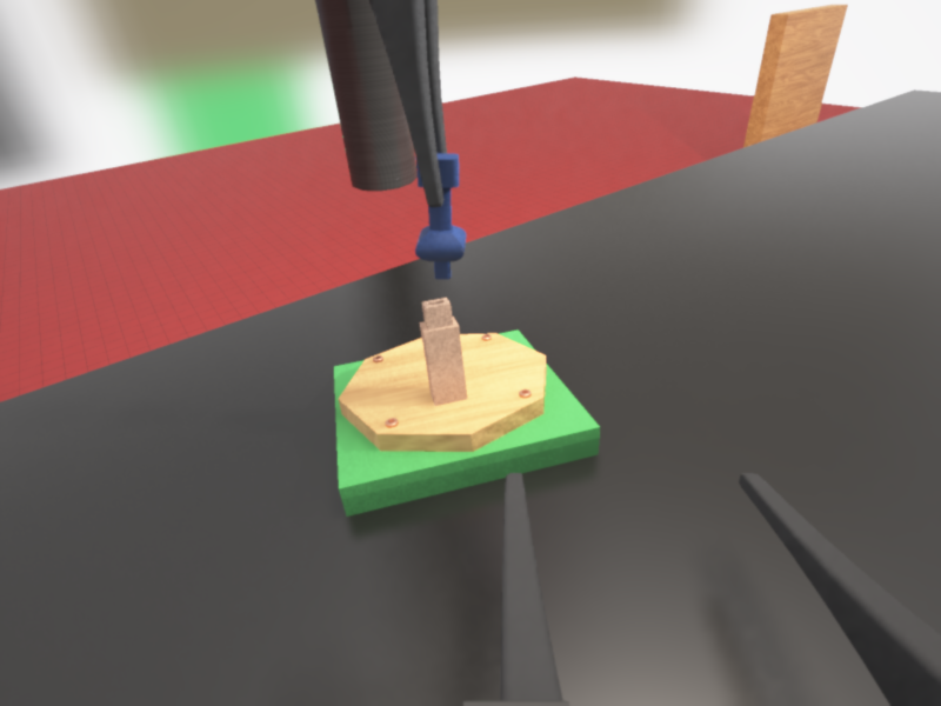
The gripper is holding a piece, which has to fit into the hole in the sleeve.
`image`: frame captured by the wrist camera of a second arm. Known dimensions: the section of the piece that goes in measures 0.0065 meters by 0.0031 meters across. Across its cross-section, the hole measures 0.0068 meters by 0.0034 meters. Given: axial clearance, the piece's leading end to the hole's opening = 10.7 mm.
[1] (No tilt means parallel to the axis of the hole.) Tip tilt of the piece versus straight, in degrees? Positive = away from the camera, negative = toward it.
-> +10°
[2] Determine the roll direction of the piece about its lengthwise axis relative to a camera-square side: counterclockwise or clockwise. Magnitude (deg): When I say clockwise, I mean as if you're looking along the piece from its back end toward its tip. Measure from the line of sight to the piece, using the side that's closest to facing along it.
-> Hard to tell from this view: probably between 13° clockwise and 21° counterclockwise. A closer look or another angle would help.
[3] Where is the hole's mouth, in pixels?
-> (435, 302)
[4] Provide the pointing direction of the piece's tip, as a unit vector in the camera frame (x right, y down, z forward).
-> [0.01, 0.82, 0.57]
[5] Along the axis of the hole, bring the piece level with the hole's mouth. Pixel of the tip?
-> (446, 302)
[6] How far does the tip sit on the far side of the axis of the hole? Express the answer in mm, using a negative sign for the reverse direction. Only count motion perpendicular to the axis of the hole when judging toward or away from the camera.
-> -1.9
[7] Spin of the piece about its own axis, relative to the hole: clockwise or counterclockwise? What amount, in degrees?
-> Unclear from this view: probably between 27° clockwise and 8° counterclockwise. I'd look again from closer, or from another side.
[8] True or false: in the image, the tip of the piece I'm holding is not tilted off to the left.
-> False
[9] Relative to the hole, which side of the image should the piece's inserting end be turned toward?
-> Right
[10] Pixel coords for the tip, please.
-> (442, 277)
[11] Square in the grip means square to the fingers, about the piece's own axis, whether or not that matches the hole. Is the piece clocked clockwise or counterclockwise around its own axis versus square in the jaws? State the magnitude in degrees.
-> Unclear from this view: probably between 21° clockwise and 13° counterclockwise. A closer look or another angle would help.
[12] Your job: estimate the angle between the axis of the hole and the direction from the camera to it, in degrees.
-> 69
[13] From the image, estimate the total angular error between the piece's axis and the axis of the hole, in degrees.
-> 10
